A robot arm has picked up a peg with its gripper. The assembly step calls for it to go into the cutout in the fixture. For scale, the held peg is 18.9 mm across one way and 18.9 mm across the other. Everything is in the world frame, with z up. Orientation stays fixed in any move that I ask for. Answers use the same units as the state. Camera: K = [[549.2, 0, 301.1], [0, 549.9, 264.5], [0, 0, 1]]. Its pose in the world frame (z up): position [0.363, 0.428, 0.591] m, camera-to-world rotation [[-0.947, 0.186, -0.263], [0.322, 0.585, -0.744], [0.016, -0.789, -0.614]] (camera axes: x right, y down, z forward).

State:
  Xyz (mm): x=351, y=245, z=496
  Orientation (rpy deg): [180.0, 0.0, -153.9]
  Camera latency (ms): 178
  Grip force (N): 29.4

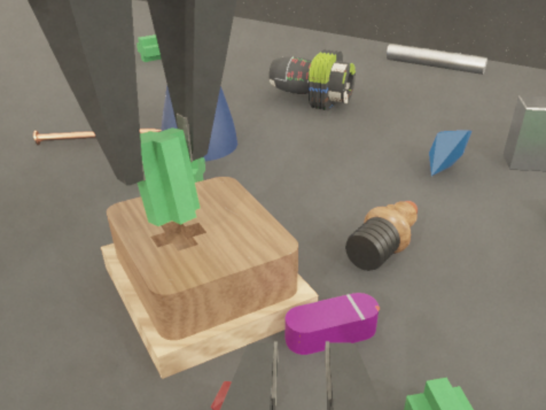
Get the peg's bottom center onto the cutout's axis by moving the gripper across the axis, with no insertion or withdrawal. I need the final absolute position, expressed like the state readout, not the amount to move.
x=350, y=243, z=496

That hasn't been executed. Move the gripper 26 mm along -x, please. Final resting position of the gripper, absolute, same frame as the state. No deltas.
x=325, y=245, z=496
